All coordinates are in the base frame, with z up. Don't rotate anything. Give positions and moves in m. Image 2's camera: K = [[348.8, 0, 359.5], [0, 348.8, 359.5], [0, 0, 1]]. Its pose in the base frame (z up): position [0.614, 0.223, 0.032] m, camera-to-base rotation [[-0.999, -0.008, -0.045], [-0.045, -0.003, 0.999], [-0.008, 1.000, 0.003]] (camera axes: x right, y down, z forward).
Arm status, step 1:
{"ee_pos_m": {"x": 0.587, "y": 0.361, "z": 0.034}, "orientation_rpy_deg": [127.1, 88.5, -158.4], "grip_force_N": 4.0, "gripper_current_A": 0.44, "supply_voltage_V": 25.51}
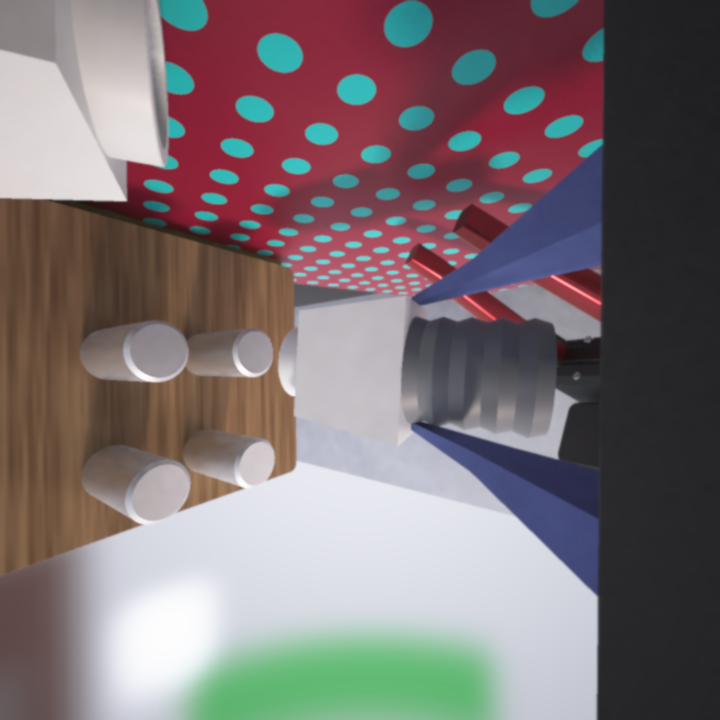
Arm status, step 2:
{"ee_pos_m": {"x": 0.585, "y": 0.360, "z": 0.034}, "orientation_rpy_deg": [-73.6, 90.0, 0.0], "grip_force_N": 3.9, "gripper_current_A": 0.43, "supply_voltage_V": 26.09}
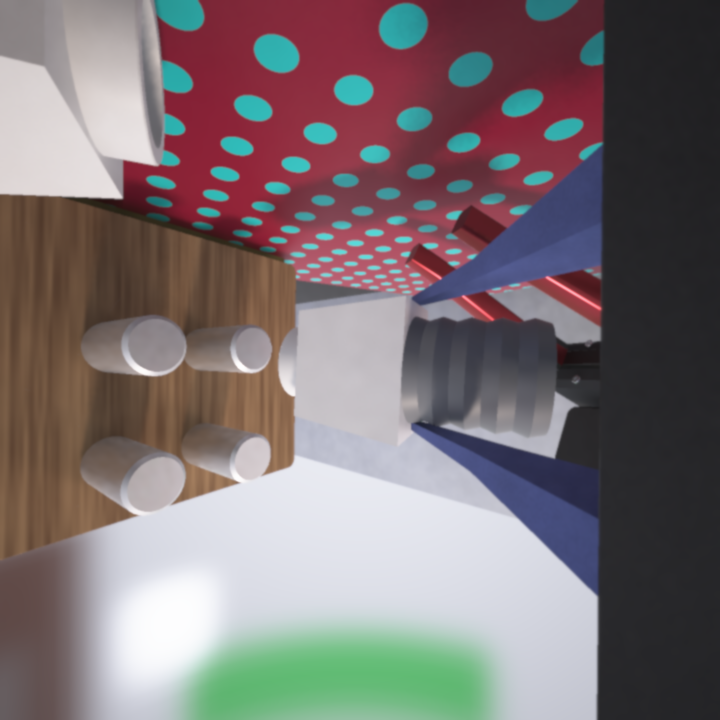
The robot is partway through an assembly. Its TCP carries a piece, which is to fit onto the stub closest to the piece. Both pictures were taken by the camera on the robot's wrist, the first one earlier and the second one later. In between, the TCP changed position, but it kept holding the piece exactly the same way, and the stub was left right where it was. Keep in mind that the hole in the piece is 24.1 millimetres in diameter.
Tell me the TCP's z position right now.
0.034 m
